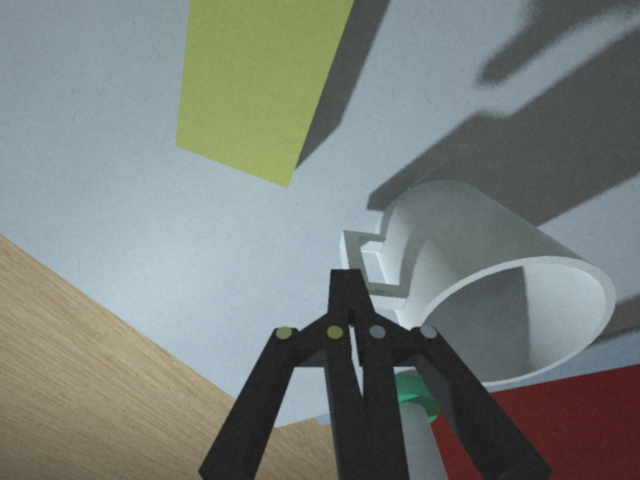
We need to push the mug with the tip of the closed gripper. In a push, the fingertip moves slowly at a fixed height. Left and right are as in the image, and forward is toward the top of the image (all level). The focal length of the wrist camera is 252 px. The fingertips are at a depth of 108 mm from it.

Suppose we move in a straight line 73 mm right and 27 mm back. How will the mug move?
It slides along with almost no turn.
